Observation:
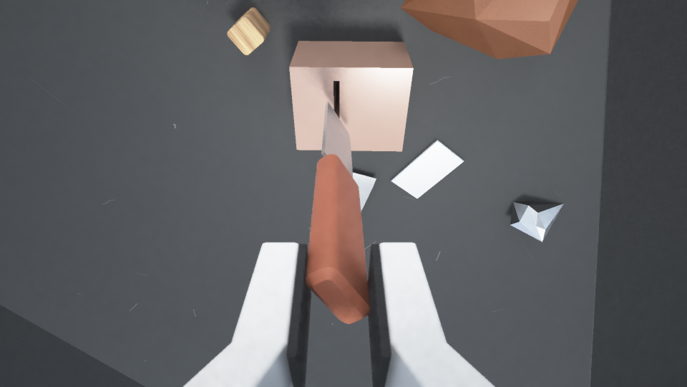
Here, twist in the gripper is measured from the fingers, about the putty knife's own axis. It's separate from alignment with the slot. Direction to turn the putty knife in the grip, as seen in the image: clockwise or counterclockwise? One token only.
clockwise
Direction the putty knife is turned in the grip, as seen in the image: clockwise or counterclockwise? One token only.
counterclockwise
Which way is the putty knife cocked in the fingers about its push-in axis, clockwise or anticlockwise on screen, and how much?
anticlockwise, 31.6°
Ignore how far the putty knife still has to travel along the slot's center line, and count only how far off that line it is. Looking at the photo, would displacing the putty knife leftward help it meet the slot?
Yes
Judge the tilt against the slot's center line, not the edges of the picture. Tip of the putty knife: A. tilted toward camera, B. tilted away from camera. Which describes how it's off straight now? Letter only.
B
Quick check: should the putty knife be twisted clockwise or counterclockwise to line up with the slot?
clockwise
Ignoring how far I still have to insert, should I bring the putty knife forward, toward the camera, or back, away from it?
I should bring it forward.
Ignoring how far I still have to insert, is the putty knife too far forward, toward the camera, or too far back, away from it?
It's too far back.
